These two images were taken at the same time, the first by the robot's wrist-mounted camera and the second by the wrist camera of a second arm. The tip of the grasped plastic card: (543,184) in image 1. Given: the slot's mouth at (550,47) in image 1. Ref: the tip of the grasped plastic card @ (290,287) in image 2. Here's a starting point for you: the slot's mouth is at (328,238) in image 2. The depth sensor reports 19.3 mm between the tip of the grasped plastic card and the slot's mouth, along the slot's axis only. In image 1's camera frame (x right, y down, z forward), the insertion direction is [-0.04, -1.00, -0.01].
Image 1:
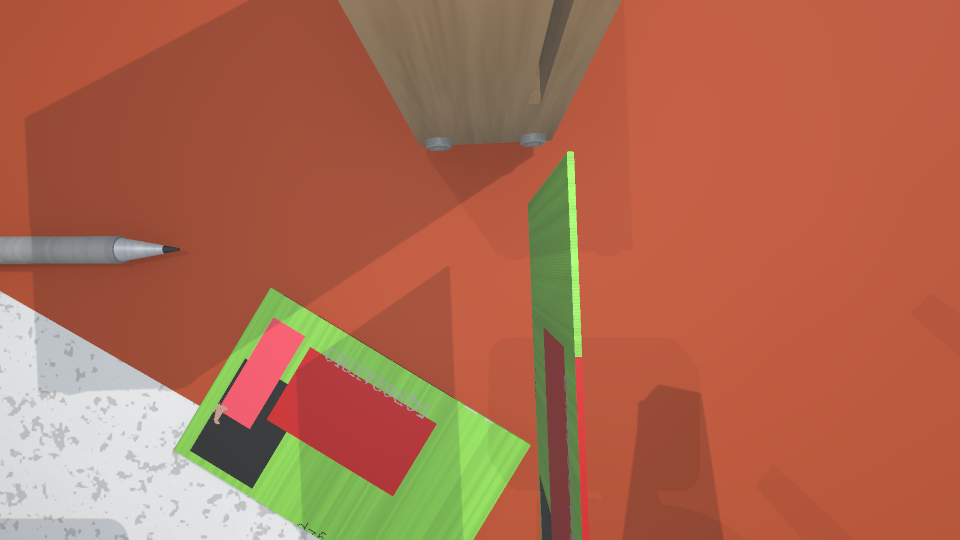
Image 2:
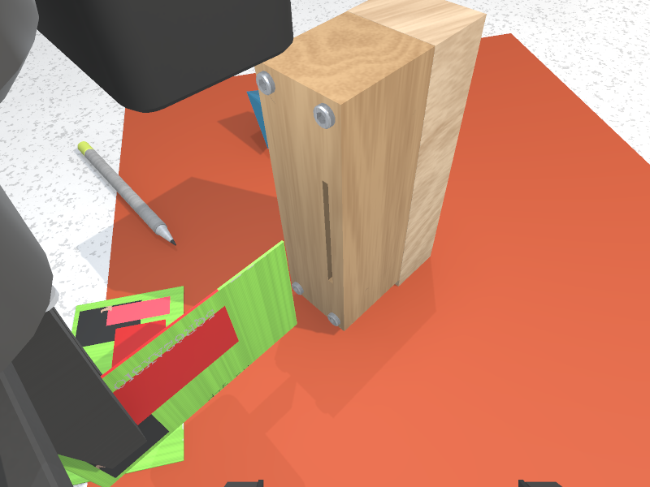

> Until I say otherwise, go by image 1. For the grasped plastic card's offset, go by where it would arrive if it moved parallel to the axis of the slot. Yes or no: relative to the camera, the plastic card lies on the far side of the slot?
Yes
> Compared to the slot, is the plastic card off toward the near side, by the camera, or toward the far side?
Toward the far side, 11 mm.
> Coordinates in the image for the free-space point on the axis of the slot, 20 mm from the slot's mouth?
(555,177)
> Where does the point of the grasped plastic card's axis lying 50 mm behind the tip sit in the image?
(555,467)
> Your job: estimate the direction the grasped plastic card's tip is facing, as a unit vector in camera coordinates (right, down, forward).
[-0.04, -1.00, -0.01]
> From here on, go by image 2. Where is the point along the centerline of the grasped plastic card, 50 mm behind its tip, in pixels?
(174,381)
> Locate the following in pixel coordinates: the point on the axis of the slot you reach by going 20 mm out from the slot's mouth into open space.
(287,270)
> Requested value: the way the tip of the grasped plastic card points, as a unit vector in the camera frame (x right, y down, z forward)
[0.71, -0.56, 0.42]
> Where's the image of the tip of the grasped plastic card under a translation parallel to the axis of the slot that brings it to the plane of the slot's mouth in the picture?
(328,256)
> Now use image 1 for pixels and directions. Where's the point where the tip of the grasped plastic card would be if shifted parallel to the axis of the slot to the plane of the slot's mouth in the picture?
(539,75)
